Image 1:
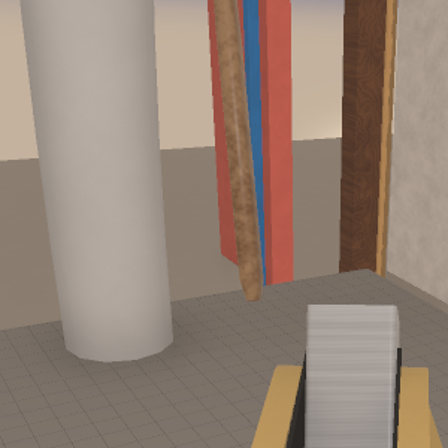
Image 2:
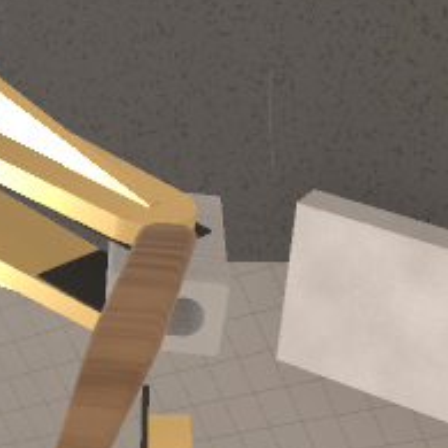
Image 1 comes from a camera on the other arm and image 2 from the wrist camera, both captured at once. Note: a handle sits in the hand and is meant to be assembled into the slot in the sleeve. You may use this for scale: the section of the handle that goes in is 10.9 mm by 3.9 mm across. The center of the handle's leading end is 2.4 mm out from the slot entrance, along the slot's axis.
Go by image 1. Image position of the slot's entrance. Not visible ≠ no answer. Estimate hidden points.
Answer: (356, 315)

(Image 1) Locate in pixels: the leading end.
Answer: (253, 300)

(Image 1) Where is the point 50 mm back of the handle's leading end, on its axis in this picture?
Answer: (228, 31)

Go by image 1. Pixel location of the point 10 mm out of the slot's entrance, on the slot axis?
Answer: (357, 264)

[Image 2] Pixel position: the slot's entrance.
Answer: (164, 315)

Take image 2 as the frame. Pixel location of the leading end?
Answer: (170, 229)

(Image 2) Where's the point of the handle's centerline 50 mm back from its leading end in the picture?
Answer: (124, 344)

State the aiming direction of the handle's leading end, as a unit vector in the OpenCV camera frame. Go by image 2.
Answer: [0.17, -0.49, 0.85]

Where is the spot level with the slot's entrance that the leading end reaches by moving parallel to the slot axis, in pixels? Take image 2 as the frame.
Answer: (170, 223)

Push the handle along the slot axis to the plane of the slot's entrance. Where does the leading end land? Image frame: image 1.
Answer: (253, 313)

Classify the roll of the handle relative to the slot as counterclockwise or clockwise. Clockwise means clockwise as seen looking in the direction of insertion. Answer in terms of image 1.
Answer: counterclockwise

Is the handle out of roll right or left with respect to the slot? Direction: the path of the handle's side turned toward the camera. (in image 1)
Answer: right

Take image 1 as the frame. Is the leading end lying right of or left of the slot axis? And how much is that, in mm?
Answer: left, 19.8 mm

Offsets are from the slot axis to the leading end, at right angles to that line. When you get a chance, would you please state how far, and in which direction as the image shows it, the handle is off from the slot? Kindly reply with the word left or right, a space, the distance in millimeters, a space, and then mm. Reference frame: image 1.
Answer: left 19.8 mm

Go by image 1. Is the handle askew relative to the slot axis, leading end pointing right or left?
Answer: right

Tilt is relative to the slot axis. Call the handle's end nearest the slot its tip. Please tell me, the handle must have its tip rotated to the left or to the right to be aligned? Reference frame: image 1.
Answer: To the left.

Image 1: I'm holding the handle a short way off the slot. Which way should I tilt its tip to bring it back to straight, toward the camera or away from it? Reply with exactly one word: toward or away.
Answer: toward

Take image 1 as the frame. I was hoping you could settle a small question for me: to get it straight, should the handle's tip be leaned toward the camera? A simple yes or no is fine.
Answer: Yes
